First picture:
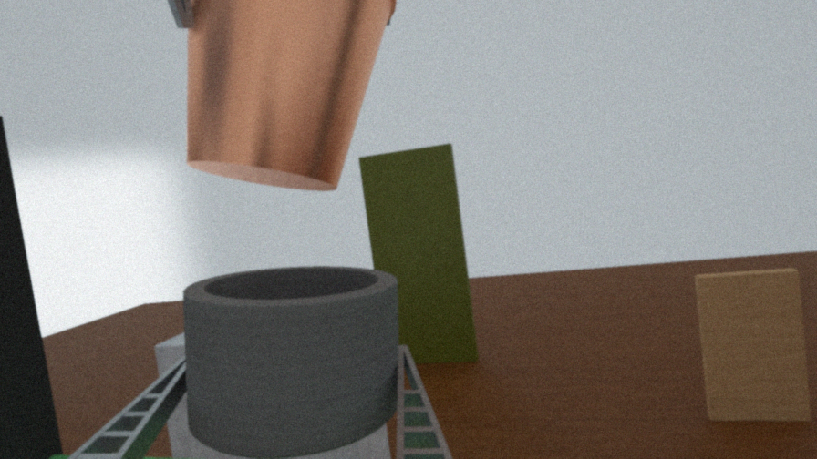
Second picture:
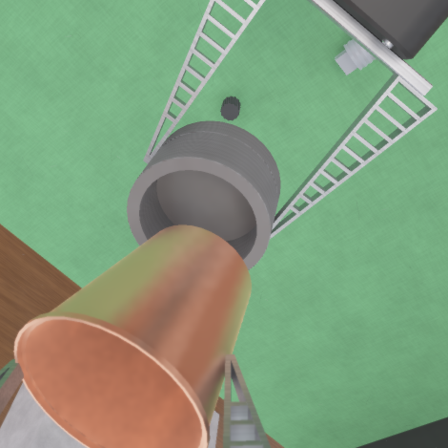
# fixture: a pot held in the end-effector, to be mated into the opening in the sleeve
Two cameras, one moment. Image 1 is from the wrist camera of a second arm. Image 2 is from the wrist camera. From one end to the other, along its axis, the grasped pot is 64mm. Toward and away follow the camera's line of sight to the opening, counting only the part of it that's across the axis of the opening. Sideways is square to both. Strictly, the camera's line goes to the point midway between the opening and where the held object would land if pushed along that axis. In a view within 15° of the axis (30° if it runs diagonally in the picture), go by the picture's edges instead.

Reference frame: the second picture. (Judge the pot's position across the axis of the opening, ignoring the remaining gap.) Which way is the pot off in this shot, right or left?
It's off to the right.
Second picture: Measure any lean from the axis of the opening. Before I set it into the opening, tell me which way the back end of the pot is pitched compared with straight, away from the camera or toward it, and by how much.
Away from the camera by 5°
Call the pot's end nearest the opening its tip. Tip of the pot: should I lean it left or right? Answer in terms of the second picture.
Left.
